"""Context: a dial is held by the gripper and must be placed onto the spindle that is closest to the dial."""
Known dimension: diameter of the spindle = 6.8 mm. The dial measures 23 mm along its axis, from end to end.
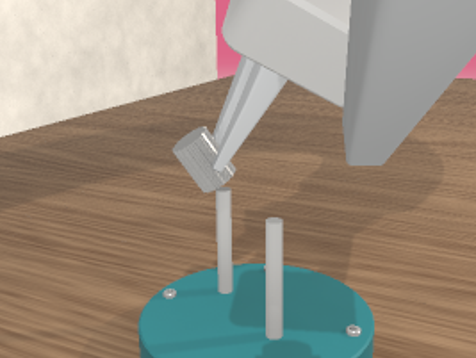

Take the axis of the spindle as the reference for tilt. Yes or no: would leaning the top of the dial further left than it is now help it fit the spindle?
no

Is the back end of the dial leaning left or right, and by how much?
Left, 33°

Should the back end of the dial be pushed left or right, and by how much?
Right, 33°

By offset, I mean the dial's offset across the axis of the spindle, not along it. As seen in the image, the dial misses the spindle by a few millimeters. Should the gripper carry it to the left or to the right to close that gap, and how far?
To the right, 1.6 mm

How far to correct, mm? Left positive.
-1.6 mm

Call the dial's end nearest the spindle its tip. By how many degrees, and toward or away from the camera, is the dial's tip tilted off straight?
5 degrees, away from the camera.

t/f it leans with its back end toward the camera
true

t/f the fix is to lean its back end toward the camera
false
